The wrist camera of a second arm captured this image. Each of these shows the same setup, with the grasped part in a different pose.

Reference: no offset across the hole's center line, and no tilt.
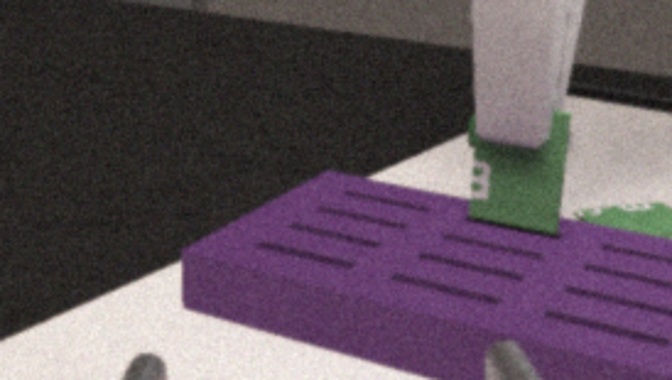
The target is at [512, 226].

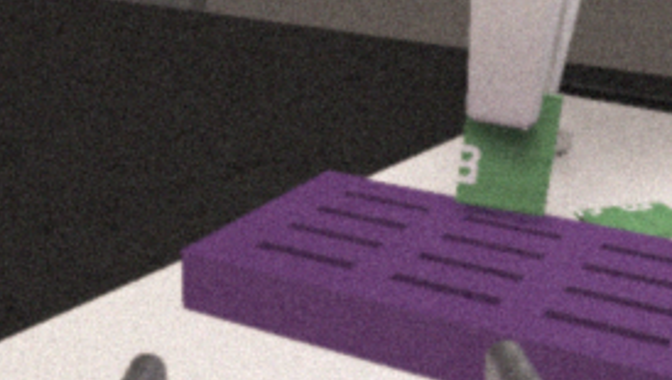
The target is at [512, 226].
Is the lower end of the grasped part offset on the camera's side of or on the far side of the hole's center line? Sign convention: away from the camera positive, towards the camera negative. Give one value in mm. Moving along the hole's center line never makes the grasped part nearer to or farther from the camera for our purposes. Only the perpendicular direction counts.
+5.3
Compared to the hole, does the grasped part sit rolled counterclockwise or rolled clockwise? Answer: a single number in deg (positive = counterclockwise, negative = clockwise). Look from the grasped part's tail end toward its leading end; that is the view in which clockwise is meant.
+12
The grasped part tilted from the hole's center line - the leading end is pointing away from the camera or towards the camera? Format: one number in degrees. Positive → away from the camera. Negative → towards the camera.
-9

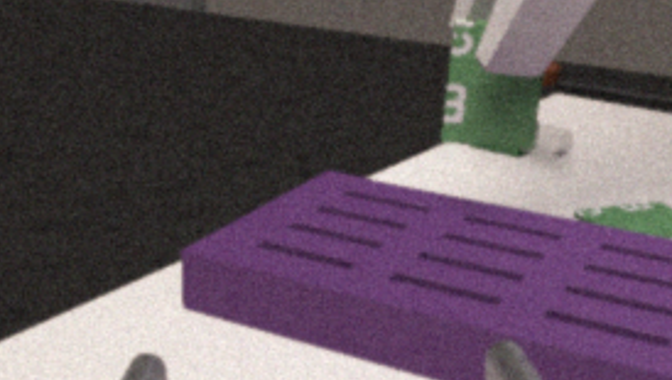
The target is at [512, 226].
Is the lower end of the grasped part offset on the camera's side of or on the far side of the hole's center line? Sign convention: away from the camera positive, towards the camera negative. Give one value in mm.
+4.2
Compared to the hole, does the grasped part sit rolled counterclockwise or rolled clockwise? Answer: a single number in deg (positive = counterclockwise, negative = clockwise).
+29
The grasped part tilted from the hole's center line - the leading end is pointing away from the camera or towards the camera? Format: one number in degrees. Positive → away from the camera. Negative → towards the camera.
+1

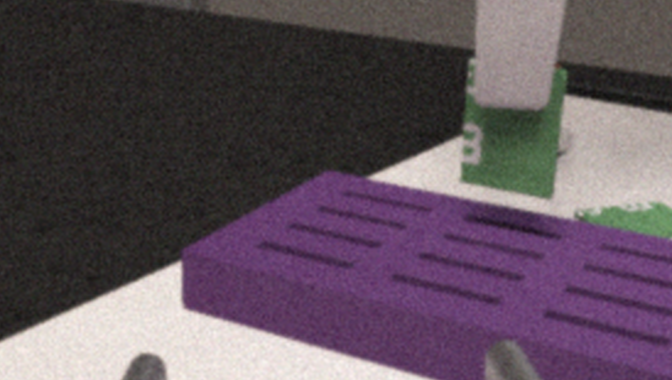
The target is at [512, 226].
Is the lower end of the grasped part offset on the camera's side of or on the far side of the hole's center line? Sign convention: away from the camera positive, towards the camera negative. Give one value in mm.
-8.7
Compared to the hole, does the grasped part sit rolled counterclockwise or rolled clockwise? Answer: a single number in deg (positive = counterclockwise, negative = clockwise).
0
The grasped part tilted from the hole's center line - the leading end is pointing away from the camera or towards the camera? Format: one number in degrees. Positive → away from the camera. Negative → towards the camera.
0

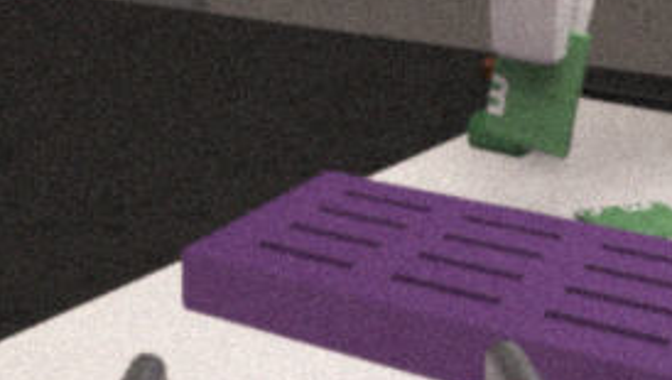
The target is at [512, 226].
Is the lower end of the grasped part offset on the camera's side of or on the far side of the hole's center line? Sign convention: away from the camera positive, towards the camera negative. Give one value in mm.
+3.3
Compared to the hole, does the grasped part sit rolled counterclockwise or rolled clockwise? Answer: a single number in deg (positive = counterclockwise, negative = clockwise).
-12
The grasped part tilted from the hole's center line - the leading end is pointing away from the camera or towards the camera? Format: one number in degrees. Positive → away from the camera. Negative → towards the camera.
+5

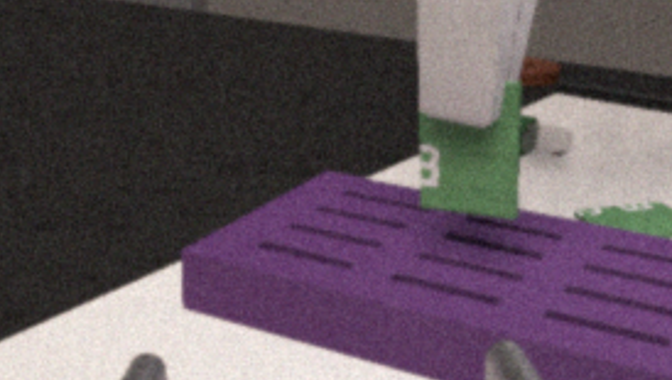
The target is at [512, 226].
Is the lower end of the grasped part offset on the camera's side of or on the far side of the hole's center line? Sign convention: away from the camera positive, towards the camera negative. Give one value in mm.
-26.6
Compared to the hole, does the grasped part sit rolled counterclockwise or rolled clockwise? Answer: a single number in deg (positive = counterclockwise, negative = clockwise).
0
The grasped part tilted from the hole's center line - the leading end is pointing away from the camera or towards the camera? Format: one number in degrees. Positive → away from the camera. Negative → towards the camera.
-2

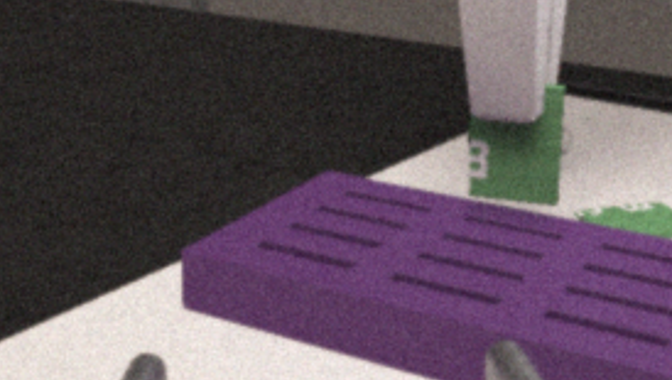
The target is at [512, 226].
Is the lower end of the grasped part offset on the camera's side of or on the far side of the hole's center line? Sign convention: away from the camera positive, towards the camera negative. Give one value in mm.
+7.6
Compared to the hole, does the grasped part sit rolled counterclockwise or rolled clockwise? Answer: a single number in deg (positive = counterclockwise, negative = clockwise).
+5
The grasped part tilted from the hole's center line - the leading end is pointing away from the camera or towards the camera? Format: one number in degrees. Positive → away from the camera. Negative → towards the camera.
-1

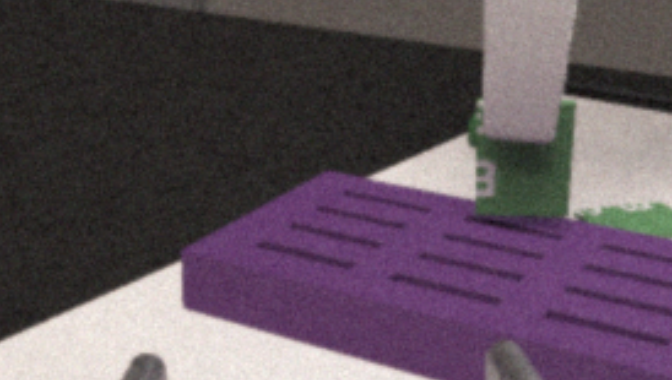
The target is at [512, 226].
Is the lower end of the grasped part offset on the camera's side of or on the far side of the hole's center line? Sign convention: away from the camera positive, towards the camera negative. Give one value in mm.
-0.2
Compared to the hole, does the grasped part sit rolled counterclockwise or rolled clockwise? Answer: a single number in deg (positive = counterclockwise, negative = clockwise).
+20
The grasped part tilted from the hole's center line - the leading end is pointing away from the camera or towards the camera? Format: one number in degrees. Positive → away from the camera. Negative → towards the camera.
+8
